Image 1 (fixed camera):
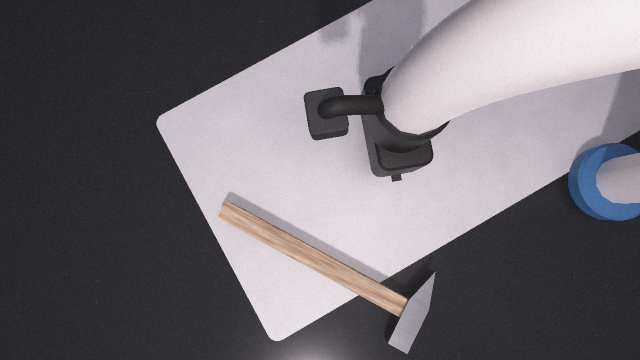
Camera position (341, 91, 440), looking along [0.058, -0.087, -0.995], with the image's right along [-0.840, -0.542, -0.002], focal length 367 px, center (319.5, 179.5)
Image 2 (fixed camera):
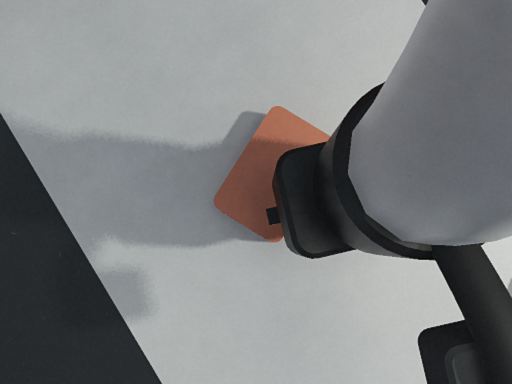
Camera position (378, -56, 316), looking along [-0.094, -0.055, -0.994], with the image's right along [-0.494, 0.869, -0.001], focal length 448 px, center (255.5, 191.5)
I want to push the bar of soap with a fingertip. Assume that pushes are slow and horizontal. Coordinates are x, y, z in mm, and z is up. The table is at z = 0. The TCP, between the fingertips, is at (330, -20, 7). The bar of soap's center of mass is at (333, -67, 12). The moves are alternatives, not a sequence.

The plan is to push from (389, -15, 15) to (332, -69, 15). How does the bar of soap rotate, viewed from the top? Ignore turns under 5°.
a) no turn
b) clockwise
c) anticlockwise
b

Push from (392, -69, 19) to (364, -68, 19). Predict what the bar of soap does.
It slides along with almost no turn.

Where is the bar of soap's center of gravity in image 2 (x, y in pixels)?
(275, 175)

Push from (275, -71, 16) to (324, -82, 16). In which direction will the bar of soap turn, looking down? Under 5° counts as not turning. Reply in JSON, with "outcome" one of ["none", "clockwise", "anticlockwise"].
{"outcome": "anticlockwise"}

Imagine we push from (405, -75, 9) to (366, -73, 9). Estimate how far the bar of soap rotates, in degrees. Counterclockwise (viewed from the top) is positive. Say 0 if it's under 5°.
0
